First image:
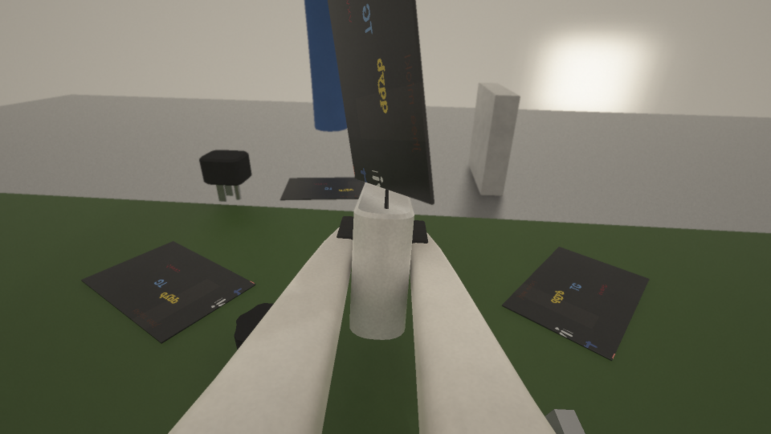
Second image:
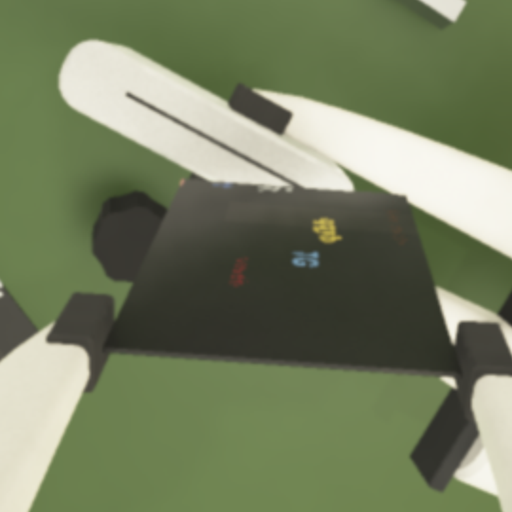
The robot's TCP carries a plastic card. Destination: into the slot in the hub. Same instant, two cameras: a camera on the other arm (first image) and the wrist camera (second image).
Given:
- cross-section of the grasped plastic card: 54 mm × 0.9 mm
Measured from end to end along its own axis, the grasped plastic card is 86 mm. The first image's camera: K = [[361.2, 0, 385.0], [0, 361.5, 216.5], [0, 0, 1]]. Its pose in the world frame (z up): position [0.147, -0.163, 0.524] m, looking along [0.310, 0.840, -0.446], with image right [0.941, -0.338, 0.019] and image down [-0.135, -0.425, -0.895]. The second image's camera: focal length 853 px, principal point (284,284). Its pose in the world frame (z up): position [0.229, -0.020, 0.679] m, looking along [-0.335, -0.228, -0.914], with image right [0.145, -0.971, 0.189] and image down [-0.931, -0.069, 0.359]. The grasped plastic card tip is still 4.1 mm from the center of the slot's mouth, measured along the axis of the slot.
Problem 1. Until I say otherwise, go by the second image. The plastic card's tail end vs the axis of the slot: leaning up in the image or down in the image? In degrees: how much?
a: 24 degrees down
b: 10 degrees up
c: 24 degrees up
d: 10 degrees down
d
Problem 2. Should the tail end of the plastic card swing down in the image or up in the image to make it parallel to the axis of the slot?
Up
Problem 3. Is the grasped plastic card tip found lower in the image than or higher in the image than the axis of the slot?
Lower
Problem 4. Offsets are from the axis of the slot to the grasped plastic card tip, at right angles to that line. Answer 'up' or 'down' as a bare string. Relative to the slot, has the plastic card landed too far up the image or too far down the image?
down
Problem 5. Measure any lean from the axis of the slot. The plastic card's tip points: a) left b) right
b
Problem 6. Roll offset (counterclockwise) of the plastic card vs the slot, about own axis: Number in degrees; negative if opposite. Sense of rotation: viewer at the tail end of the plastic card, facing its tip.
+25
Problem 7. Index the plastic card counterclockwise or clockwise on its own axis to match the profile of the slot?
Clockwise
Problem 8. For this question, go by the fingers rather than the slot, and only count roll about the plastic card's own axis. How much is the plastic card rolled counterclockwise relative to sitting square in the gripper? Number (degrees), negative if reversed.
0
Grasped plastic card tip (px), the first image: (386,188)
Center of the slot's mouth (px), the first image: (387,191)
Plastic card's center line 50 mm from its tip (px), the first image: (362,3)
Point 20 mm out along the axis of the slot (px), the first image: (390,133)
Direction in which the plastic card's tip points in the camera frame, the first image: [0.13, 0.95, 0.28]
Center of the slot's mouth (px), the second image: (227,148)
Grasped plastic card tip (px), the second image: (294,188)
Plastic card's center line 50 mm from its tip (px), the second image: (288,269)
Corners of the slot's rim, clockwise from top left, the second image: (131,93), (322,196), (319,201), (128,98)
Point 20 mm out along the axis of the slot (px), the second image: (223,155)
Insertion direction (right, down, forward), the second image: [-0.03, -0.24, 0.97]
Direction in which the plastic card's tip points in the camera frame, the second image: [0.03, -0.41, 0.91]
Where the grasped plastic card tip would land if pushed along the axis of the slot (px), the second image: (293,185)
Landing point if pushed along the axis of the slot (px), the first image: (385,202)
